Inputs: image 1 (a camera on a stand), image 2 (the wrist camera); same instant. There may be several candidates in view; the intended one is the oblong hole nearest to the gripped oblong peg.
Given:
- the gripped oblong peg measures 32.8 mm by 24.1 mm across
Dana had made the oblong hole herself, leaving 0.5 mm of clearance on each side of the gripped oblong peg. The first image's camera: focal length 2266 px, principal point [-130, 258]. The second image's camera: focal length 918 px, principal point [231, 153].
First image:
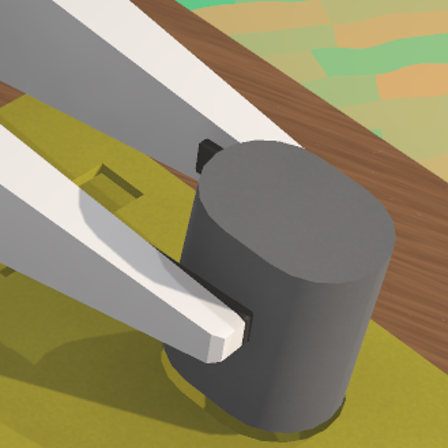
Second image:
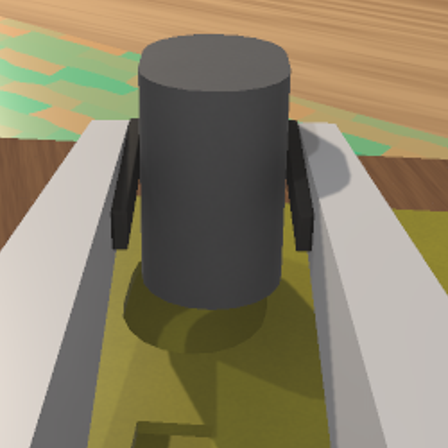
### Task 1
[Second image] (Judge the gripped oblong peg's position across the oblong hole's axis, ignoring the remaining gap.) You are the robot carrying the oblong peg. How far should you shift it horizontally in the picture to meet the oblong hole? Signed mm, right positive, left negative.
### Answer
-3 mm
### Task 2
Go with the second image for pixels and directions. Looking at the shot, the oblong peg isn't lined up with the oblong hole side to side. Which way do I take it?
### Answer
Left
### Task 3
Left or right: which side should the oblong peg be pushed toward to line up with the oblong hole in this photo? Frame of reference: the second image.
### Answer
left
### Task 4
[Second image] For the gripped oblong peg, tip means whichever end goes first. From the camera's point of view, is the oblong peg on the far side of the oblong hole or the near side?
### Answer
The far side
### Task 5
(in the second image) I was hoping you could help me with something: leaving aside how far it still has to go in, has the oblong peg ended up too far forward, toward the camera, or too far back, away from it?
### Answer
back
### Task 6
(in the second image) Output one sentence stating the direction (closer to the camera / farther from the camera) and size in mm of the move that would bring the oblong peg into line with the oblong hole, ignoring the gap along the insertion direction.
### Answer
Move it 1 mm closer to the camera.
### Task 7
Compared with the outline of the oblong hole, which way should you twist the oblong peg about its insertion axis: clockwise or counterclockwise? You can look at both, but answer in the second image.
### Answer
Twist it clockwise.
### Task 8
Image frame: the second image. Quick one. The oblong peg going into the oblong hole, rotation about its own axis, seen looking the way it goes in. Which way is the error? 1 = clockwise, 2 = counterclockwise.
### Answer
2
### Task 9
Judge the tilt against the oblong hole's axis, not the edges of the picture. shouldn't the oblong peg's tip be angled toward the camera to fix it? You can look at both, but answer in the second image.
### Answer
no
